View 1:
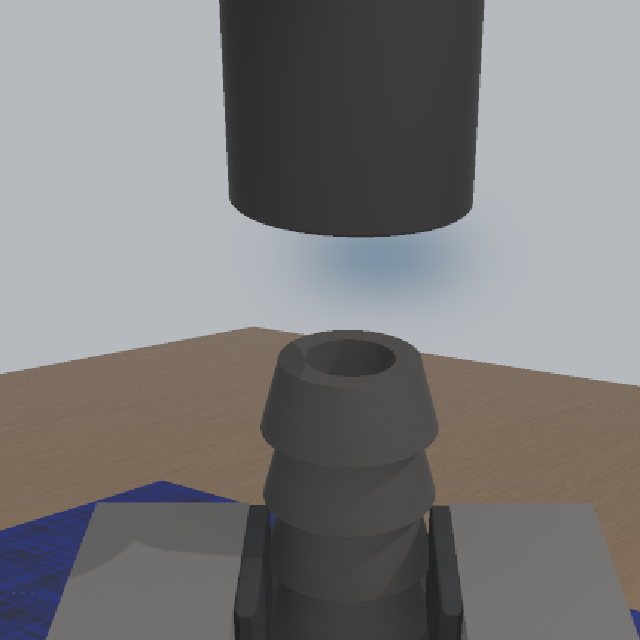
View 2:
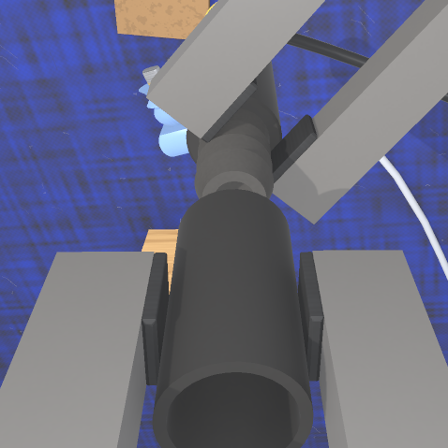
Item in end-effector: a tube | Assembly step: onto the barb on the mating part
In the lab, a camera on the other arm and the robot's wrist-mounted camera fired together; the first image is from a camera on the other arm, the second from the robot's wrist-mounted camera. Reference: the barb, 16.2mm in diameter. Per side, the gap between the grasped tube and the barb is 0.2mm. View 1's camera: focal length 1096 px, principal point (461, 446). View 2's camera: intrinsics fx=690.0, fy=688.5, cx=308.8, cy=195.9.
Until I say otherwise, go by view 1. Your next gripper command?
It's lined up and straight, so guide it straight on.
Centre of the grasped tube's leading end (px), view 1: (352, 201)
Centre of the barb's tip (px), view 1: (350, 357)
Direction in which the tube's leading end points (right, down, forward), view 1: [-0.05, 0.88, 0.47]
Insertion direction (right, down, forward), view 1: [-0.05, 0.88, 0.47]
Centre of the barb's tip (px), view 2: (234, 199)
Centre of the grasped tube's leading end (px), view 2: (234, 237)
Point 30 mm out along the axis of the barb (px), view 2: (234, 292)
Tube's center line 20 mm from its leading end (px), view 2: (234, 307)
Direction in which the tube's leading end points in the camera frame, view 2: [-0.09, -0.48, 0.87]
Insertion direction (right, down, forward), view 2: [-0.09, -0.48, 0.87]
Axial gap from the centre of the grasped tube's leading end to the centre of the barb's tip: 14.1 mm
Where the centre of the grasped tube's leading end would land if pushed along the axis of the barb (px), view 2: (234, 198)
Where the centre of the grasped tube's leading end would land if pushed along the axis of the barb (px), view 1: (351, 357)
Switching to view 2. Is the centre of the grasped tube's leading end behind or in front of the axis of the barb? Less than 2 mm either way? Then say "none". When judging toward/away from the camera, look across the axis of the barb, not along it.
none
